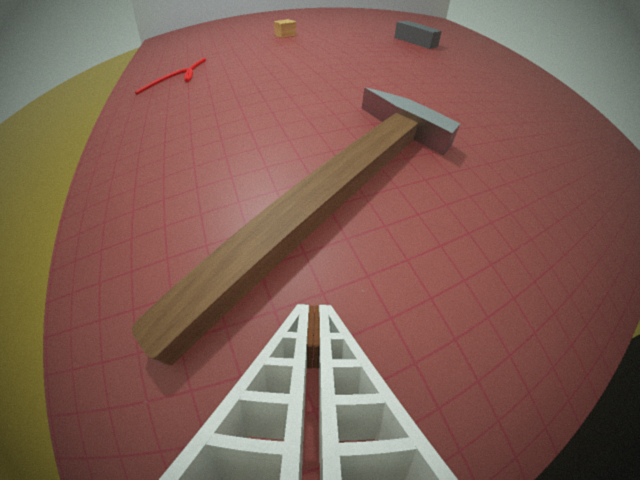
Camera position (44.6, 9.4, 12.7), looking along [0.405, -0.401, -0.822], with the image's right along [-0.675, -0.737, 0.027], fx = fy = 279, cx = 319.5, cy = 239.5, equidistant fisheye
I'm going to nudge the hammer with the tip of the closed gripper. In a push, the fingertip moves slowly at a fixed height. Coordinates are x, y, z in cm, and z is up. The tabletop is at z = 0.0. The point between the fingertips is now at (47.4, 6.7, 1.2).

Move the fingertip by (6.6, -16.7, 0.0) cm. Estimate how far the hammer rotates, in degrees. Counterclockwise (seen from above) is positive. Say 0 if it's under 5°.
-15
